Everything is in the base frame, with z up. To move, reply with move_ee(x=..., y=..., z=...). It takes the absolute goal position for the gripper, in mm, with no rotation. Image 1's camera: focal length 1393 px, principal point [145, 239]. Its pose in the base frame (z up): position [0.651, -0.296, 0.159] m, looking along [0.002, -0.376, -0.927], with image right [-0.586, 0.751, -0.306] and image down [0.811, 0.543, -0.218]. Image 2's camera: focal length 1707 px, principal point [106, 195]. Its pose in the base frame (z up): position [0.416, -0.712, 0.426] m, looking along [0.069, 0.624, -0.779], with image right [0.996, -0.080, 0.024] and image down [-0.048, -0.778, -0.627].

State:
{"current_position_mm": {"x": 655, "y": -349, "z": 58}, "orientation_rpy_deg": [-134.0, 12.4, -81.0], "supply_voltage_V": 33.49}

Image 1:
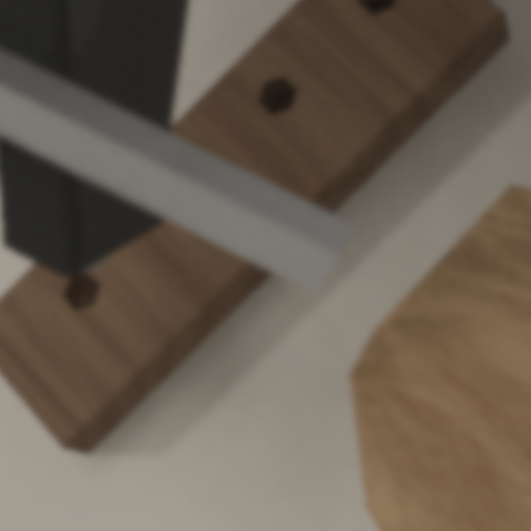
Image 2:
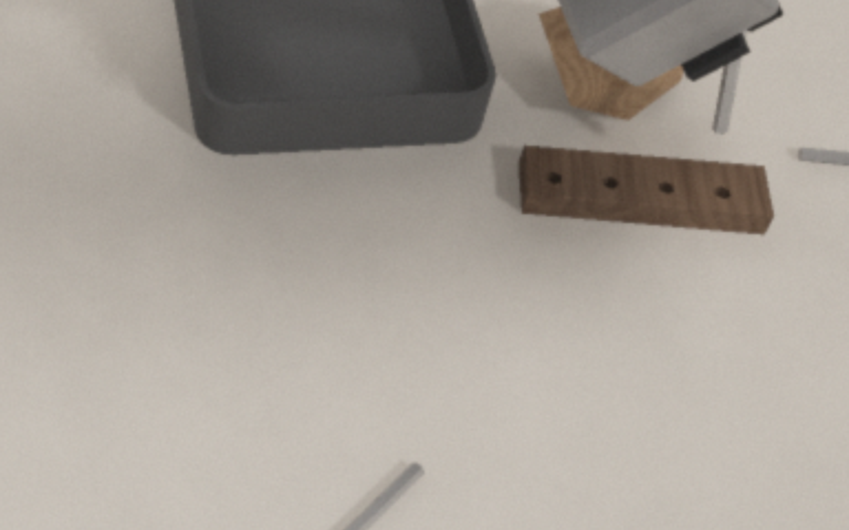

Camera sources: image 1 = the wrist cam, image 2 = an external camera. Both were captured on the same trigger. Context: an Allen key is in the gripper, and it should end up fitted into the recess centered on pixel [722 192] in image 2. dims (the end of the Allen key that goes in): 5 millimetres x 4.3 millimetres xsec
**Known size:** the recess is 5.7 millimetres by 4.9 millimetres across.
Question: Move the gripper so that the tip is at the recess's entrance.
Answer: move_ee(x=661, y=-357, z=35)
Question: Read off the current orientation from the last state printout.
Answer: [-134.0, 12.4, -81.0]
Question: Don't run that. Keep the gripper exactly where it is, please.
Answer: move_ee(x=655, y=-349, z=58)
